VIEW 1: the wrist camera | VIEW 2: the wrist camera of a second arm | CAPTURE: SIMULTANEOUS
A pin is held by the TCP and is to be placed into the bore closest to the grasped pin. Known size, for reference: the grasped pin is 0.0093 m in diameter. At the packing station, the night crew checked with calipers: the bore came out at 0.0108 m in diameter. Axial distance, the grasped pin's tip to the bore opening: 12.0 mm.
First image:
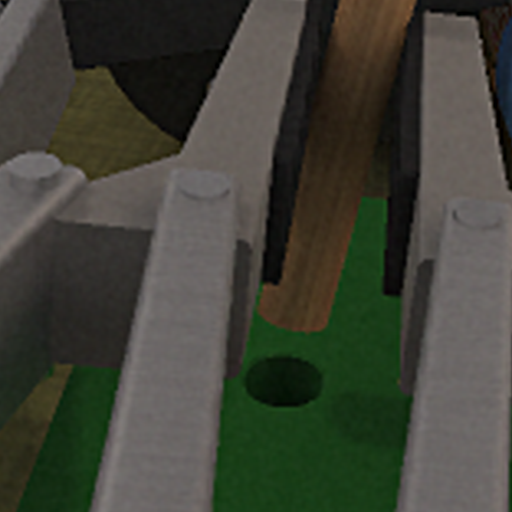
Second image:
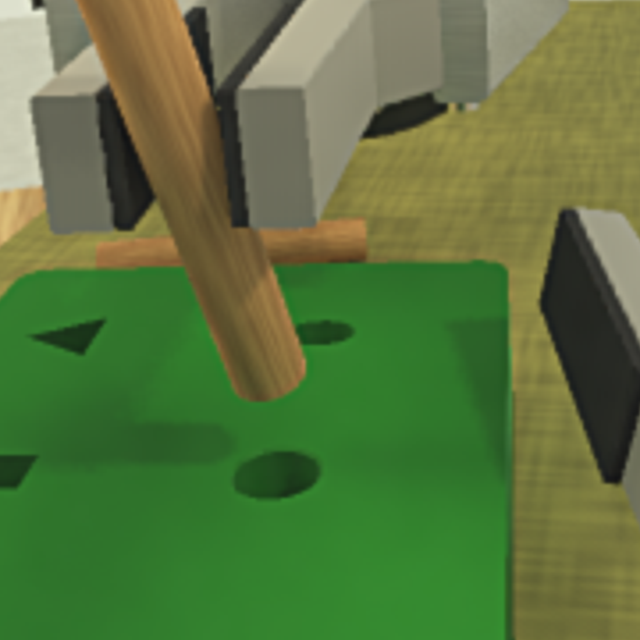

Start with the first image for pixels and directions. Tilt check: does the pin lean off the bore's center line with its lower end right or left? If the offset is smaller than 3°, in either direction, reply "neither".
Left
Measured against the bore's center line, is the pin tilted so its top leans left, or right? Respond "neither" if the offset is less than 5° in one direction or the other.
Right
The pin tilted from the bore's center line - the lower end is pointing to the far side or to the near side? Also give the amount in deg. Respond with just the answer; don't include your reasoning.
15° to the near side
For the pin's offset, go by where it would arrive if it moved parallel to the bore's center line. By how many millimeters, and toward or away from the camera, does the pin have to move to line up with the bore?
2.5 mm away from the camera.
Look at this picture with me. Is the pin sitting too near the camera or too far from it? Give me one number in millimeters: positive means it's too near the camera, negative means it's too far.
+2.5 mm
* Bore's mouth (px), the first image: [284, 378]
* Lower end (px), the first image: [292, 316]
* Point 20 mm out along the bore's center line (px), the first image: [298, 254]
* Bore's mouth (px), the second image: [276, 471]
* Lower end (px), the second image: [269, 373]
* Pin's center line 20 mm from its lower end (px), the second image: [220, 246]
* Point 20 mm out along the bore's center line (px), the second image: [260, 323]
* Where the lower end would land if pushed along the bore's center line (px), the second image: [278, 460]
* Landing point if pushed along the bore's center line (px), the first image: [283, 390]
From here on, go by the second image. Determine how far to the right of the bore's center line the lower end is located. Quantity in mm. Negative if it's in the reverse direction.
0.4
